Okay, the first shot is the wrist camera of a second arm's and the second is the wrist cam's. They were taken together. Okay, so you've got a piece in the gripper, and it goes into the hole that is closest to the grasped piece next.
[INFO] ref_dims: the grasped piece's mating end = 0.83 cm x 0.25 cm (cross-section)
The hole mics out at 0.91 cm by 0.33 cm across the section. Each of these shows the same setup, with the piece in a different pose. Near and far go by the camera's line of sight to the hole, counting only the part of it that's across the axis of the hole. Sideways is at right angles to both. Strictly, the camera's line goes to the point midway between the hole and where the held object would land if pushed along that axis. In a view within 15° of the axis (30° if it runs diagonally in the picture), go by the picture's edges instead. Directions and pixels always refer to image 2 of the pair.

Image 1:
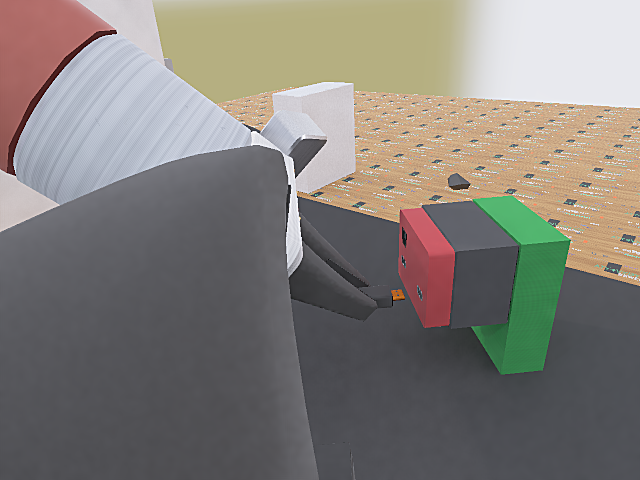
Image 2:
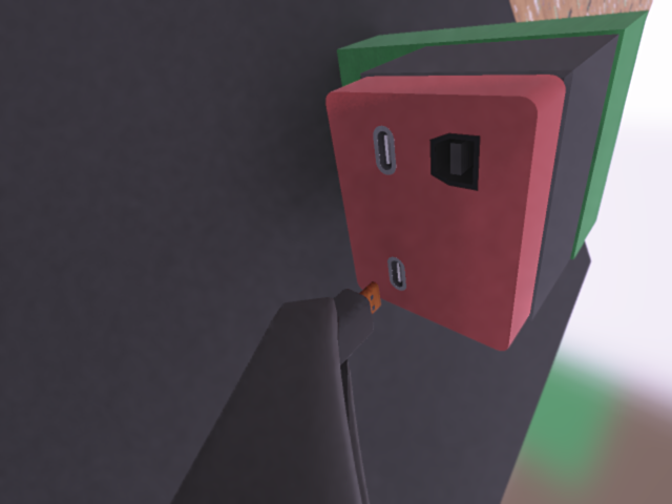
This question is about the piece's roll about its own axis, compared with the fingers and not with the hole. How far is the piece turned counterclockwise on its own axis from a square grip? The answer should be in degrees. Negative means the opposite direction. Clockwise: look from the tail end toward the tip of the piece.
0
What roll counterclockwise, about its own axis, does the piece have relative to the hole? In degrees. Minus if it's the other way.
0
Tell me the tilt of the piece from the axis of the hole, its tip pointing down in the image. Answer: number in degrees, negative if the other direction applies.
0
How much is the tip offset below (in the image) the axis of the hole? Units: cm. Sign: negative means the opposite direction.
0.00
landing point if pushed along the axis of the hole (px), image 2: (397, 274)

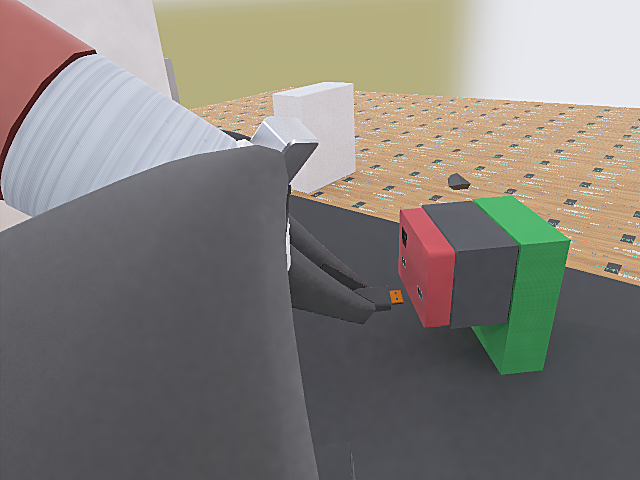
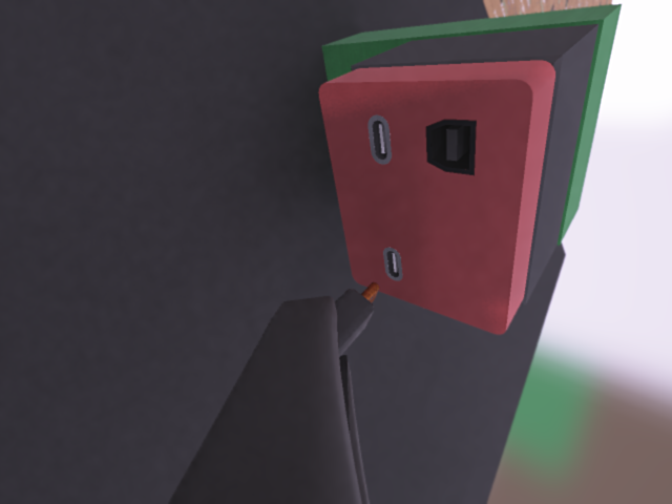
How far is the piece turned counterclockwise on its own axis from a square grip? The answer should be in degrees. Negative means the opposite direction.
-26
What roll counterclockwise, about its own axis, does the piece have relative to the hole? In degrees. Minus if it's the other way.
-26
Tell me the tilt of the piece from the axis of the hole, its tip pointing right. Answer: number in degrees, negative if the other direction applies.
0
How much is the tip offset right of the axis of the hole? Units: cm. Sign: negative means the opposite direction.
+0.11
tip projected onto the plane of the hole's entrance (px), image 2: (393, 269)

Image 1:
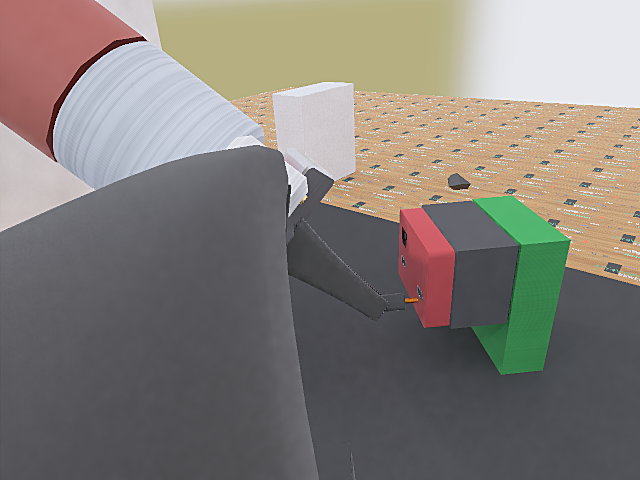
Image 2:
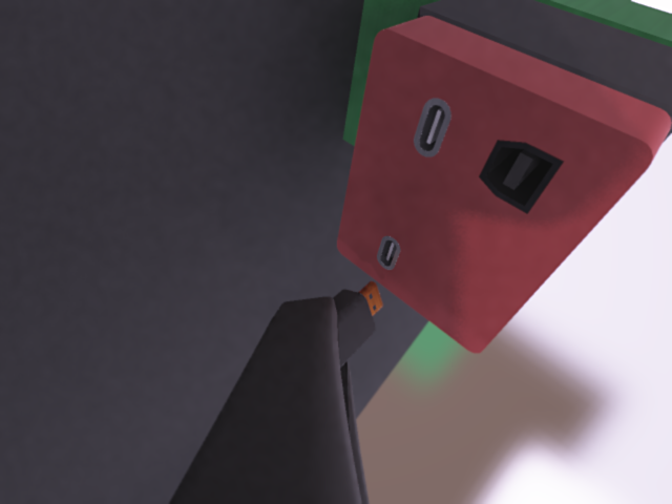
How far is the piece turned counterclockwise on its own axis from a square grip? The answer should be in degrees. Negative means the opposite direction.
+11
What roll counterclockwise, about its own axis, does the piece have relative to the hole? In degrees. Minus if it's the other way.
+33
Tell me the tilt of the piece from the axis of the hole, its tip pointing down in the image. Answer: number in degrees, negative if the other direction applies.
0
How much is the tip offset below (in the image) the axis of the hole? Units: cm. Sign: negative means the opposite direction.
+0.55
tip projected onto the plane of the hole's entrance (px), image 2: (388, 282)

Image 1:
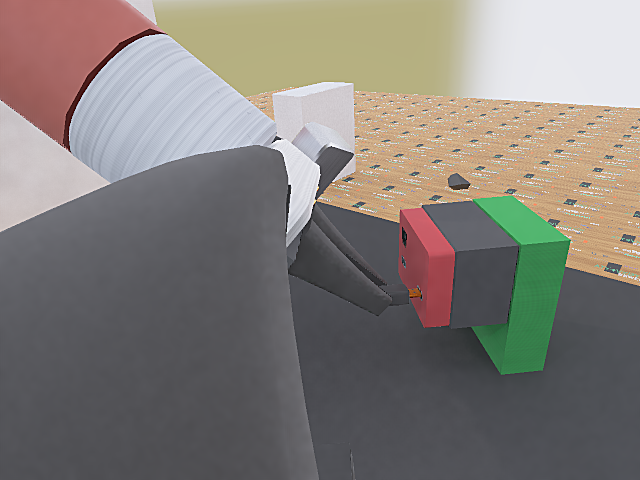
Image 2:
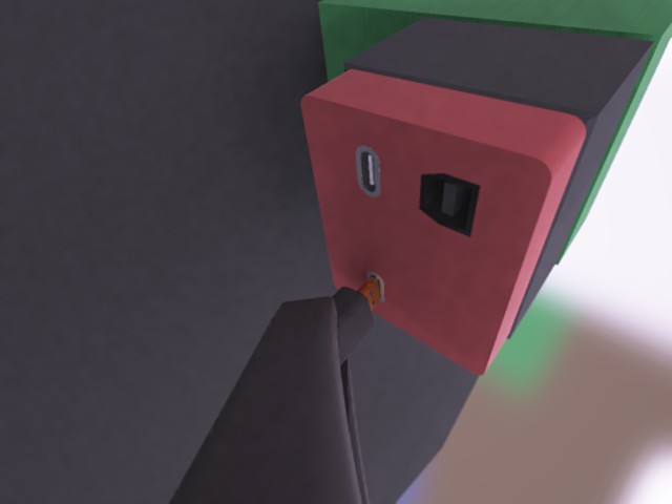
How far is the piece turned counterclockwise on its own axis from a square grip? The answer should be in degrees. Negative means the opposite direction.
0
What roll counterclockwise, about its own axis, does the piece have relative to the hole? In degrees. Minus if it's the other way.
+10
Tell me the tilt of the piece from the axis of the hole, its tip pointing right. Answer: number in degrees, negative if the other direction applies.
0
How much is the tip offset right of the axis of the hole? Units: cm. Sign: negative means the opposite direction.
+0.03
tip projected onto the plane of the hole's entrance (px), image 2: (376, 287)

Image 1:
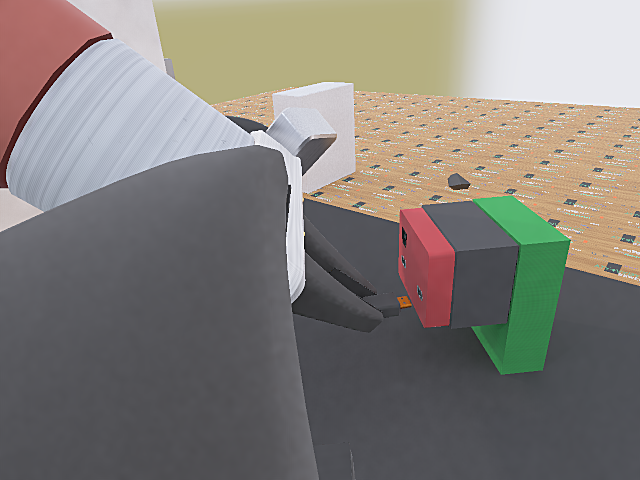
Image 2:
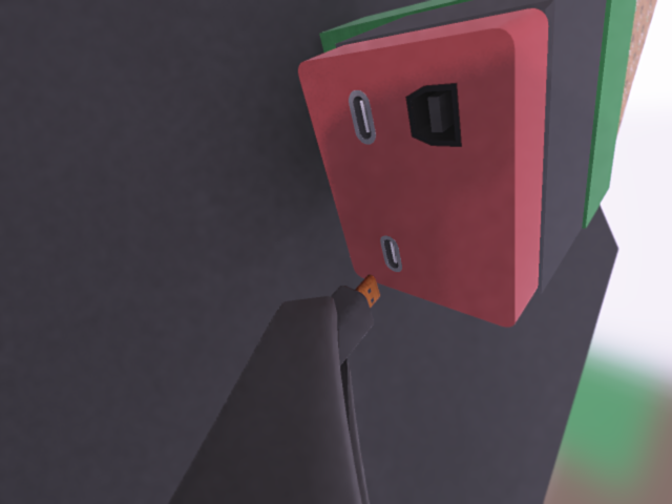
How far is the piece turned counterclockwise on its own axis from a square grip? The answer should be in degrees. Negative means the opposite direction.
0
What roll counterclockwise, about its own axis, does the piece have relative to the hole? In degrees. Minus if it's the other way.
-4
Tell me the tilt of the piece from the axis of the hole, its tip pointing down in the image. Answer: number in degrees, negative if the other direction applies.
-4
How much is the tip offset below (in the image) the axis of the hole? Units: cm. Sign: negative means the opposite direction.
+0.27
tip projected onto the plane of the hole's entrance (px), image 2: (391, 268)

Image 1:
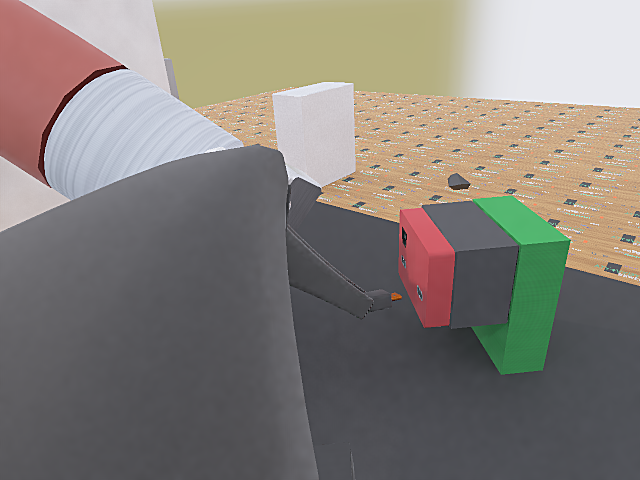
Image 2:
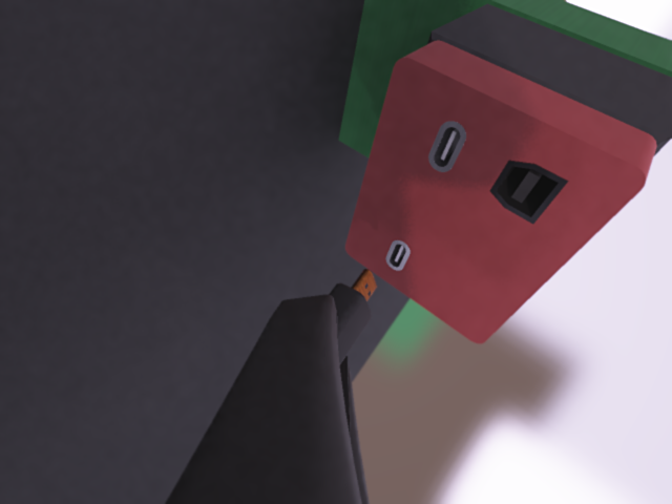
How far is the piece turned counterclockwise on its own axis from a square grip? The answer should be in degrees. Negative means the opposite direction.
-7
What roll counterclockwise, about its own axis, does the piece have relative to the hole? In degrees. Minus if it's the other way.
+18
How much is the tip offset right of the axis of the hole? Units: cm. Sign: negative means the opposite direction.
-0.12
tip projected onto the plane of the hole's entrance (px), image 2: (395, 251)
